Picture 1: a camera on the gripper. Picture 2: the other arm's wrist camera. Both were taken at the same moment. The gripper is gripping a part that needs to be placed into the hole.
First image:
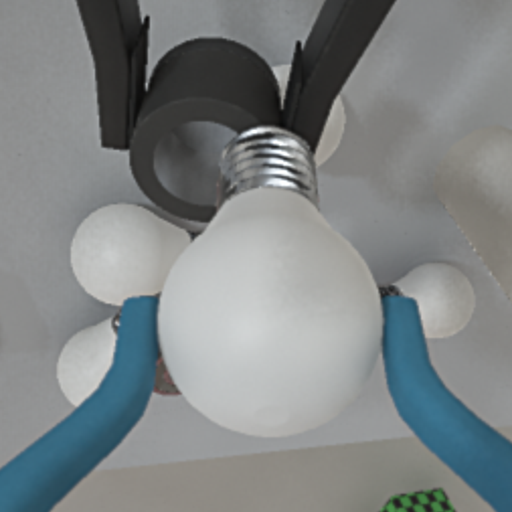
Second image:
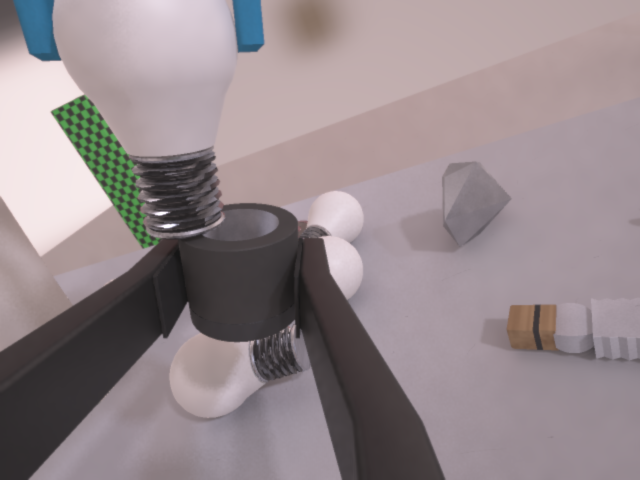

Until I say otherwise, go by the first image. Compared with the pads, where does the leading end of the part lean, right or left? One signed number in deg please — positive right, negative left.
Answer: 0

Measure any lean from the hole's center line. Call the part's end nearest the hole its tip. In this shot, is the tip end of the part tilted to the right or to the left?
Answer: It's tilted to the left.

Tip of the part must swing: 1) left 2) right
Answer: 2

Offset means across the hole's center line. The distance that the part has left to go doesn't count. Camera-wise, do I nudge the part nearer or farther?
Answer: farther

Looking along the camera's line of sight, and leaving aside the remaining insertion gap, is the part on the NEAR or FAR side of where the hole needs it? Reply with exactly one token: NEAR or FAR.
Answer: NEAR

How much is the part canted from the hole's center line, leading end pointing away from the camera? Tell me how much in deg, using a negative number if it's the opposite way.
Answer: -1
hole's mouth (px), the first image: [204, 165]
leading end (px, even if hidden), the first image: [267, 164]
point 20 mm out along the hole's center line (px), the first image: [197, 211]
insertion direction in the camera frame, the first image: [0.04, -0.67, 0.74]
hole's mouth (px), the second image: [238, 223]
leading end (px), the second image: [186, 224]
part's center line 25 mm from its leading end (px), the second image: [172, 149]
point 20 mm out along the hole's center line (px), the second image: [233, 166]
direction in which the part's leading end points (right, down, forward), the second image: [0.04, 0.91, 0.41]
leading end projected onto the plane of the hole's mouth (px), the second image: [187, 228]
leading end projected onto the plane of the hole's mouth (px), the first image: [267, 161]

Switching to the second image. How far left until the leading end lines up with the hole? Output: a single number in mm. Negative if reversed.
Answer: -17.0

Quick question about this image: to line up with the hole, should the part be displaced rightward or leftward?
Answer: It should be displaced rightward.
